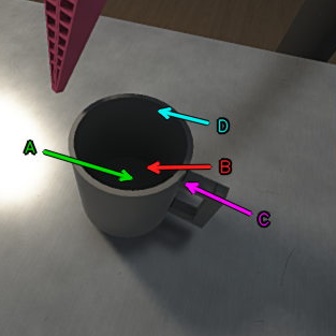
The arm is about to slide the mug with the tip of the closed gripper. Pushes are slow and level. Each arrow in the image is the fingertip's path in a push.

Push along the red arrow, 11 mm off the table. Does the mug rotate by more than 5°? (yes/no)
yes
